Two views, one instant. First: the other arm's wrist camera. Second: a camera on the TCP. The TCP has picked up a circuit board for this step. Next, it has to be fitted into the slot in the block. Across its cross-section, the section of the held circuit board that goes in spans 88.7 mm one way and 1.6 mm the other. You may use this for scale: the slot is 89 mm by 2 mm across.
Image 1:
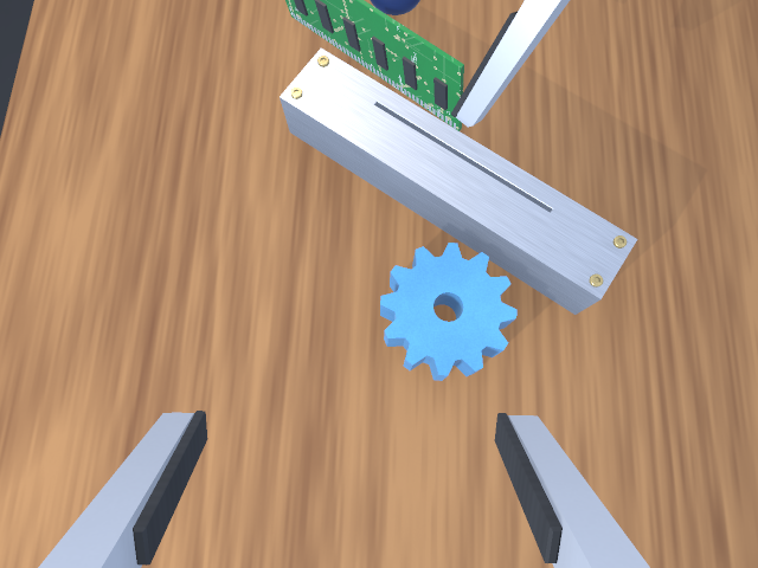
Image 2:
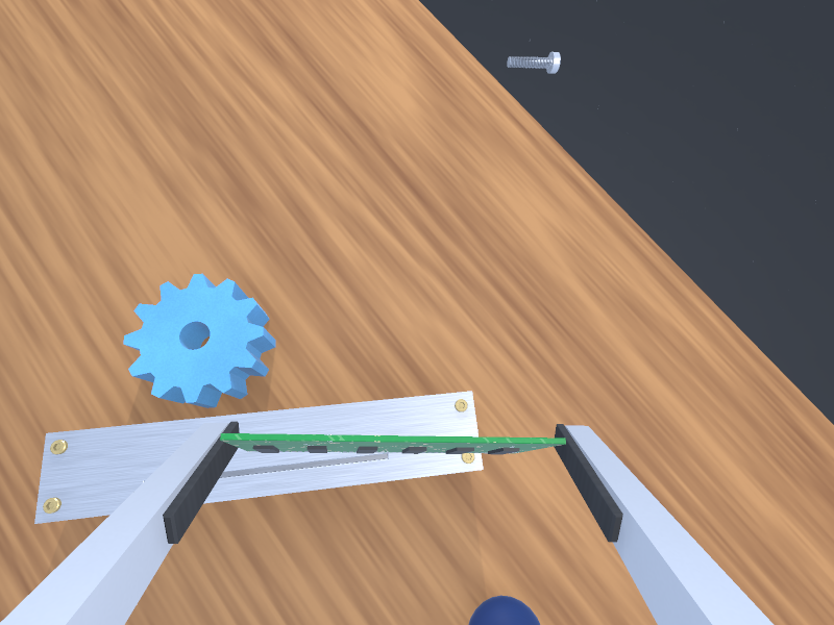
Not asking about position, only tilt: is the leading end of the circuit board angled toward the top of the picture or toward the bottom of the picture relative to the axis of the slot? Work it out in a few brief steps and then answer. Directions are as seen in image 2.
Leading end at (388, 450)
30 mm back along its center line: (401, 441)
If it were straight, that would be at (390, 450)
The difference has a component of 8.6 px toward the top of the picture
At about 3.87 px/mm, that's 8.6 / 3.87 = 2.2 mm
Its rear end leans asin(2.2 / 30) = 4° that way, so its leading end points toward the bottom of the picture
So: Down

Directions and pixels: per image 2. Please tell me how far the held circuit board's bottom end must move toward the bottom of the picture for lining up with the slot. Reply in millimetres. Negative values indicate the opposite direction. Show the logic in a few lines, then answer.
Leading end at (388, 450), slot at (269, 469)
Gap along the axis ≈ 25.2 mm
Pushed straight in, it lands at (387, 450)
Its miss has a component of 19.2 px toward the top of the picture
Scale that way ≈ 2.75 px/mm
Offset = 19.2 / 2.75 = 7.0 mm
So: 7.0

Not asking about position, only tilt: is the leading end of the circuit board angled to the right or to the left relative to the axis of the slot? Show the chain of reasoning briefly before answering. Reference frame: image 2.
Leading end at (388, 450)
30 mm back along its center line: (401, 441)
If it were straight, that would be at (390, 450)
The difference has a component of 10.7 px to the right
At about 3.73 px/mm, that's 10.7 / 3.73 = 2.9 mm
Its rear end leans asin(2.9 / 30) = 6° that way, so its leading end points to the left
So: Left

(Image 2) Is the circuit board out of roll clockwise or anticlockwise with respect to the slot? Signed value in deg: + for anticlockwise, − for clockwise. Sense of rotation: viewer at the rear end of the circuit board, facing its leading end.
-6
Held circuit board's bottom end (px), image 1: (372, 69)
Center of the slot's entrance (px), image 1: (461, 155)
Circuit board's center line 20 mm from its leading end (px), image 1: (364, 34)
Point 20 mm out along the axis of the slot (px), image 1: (468, 130)
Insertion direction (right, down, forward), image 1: [0.00, 0.26, 0.97]
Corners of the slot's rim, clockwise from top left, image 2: (148, 480), (382, 454), (383, 459), (148, 486)
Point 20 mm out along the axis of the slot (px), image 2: (254, 472)
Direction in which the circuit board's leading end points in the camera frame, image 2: [-0.18, 0.35, 0.92]
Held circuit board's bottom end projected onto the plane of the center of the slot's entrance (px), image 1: (372, 106)
